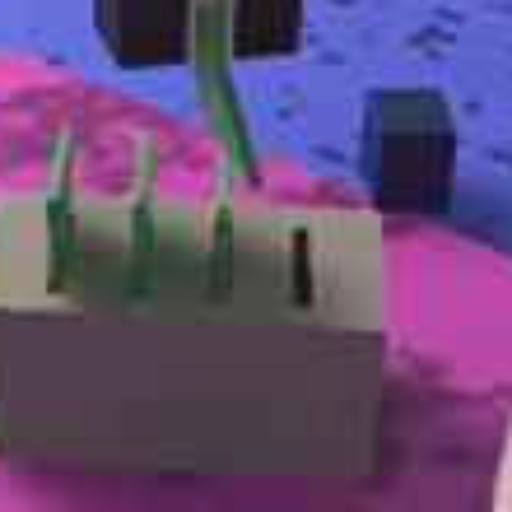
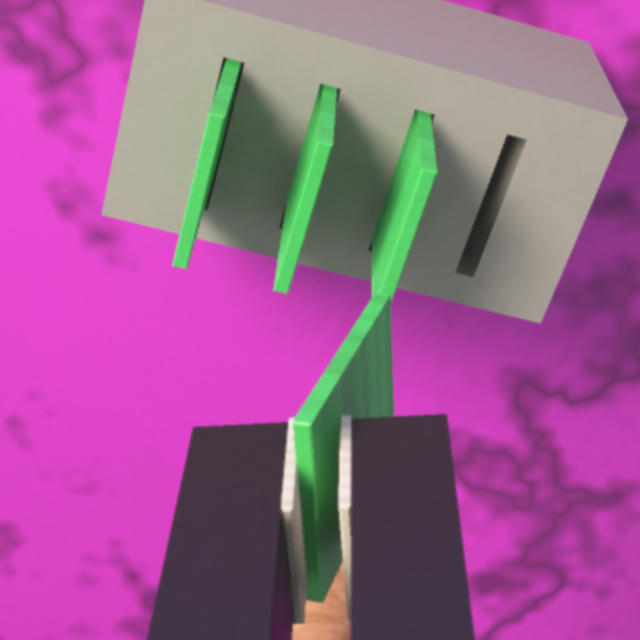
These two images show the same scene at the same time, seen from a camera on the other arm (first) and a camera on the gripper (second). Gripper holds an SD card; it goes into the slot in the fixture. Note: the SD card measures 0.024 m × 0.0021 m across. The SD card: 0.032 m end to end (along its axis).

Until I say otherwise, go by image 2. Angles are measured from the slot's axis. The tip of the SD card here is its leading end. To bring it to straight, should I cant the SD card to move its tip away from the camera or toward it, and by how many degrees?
Tip toward the camera, 7°

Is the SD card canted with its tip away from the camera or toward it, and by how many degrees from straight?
Tip away from the camera, 7°

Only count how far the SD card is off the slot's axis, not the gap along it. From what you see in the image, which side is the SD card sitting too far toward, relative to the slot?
The left

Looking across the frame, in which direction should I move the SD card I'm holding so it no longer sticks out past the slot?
To the right.

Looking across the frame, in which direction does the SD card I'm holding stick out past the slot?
To the left.

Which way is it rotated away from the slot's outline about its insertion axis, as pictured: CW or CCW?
CCW

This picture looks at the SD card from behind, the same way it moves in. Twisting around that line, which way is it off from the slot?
Counterclockwise.

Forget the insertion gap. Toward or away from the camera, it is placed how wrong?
Too far away from the camera

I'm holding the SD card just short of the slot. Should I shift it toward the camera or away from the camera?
I should shift it toward the camera.

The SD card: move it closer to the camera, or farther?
Closer

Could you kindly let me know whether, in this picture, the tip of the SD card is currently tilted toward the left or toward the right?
The tip is tilted toward the right.

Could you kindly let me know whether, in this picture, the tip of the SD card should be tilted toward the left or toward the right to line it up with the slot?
The tip should be tilted toward the left.

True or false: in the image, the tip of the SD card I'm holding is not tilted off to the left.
True
